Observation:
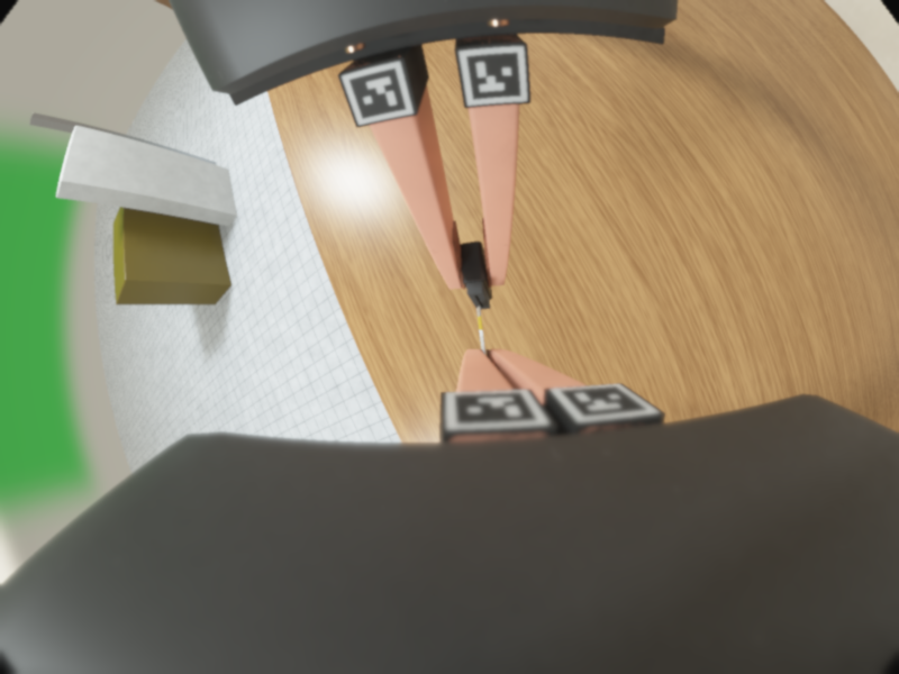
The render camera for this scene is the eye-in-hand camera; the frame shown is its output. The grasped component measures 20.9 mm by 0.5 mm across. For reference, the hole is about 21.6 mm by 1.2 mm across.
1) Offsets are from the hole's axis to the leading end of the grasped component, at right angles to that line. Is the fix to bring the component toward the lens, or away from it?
Away from the lens, 5 mm.

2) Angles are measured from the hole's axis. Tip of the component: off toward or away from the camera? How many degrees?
Toward, 13°

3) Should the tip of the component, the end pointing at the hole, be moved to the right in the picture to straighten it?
Yes

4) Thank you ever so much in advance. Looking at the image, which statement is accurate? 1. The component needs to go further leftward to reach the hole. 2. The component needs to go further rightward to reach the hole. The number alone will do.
2
